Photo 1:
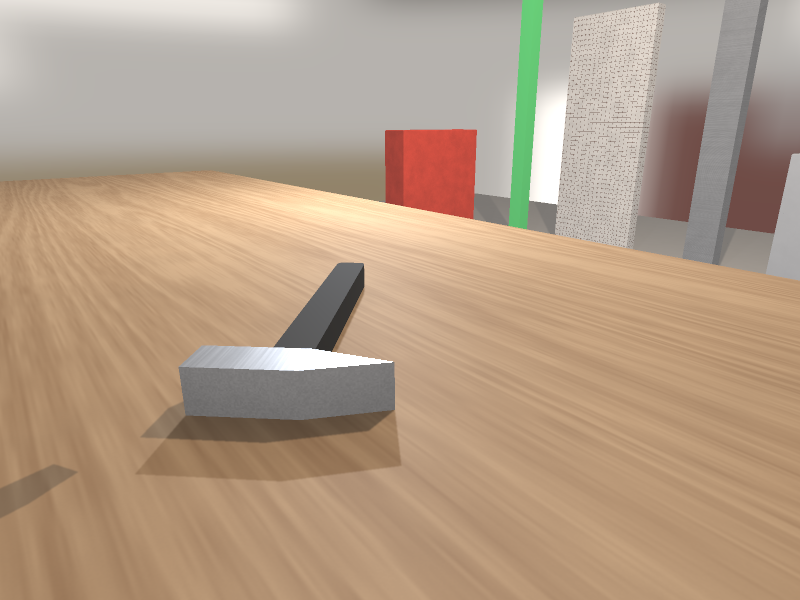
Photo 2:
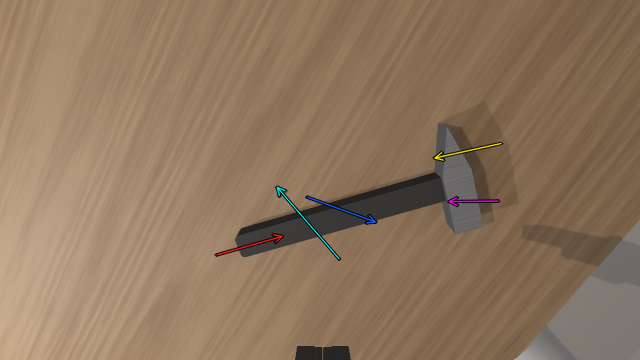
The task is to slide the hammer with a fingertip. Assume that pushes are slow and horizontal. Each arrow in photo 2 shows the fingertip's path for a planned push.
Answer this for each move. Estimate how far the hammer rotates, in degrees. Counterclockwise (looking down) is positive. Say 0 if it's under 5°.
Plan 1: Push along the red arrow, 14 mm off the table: 0
